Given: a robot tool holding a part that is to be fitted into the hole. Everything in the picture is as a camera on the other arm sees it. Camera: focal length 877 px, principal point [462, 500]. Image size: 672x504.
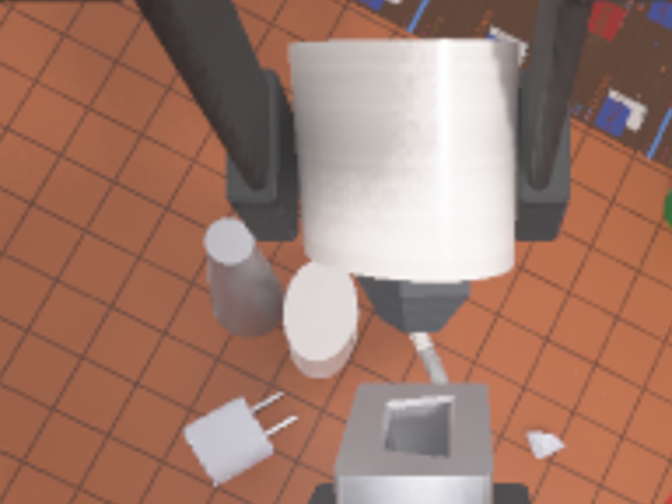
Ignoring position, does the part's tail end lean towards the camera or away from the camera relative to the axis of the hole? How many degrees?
away, 2°

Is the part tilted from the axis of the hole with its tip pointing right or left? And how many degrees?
0°

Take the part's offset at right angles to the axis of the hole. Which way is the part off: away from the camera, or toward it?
away

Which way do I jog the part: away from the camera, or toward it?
toward

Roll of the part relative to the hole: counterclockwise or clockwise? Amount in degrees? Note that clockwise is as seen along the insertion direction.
counterclockwise, 28°
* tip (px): [407, 324]
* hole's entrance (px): [418, 424]
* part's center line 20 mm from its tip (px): [404, 202]
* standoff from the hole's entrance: 17.0 mm
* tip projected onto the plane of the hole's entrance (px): [410, 416]
